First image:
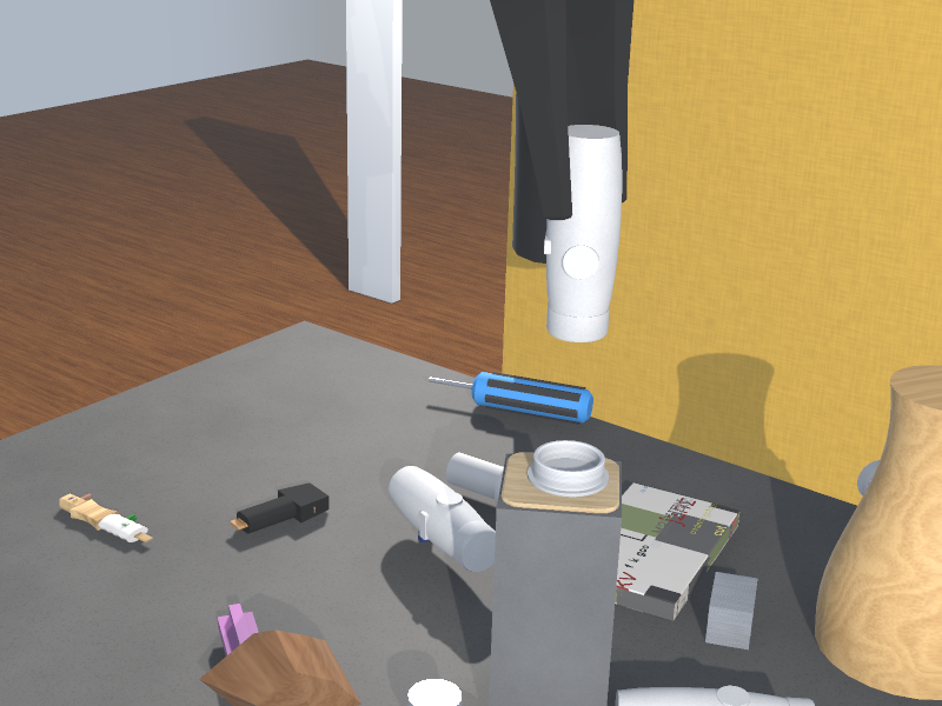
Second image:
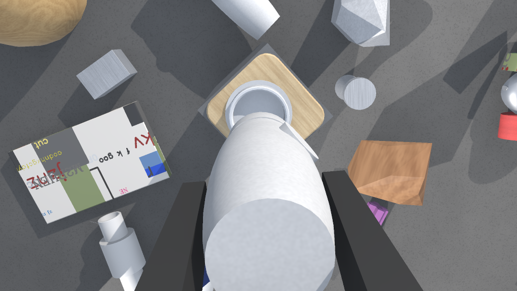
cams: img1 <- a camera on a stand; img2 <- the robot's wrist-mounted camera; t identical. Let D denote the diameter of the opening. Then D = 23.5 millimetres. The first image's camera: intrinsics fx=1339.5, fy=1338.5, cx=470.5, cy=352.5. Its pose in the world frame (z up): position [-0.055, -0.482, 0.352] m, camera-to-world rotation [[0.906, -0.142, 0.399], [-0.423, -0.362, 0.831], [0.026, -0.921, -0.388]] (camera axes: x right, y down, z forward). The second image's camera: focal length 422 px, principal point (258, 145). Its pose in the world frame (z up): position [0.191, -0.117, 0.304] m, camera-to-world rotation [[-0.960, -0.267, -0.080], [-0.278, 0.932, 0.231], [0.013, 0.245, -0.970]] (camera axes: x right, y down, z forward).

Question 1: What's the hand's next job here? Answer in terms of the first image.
It's lined up and straight, so push it straight in.
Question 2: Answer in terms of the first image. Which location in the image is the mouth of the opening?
(569, 455)
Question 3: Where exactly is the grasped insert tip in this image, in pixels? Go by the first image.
(577, 331)
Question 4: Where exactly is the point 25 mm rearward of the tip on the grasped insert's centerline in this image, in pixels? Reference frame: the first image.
(581, 267)
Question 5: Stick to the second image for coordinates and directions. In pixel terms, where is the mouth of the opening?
(259, 117)
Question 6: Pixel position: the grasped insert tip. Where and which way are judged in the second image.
(261, 145)
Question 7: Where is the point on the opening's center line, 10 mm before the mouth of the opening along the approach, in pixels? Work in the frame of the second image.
(259, 121)
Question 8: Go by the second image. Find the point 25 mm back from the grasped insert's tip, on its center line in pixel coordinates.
(262, 167)
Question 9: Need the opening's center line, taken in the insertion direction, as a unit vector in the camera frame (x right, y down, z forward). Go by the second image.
[-0.01, -0.24, 0.97]
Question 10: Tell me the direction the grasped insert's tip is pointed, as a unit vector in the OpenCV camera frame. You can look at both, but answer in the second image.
[-0.01, -0.24, 0.97]
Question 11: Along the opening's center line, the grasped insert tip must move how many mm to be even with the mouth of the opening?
51.6 mm
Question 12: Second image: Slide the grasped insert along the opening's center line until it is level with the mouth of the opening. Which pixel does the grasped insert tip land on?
(259, 117)
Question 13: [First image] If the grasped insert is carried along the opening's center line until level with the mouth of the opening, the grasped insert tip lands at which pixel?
(569, 455)
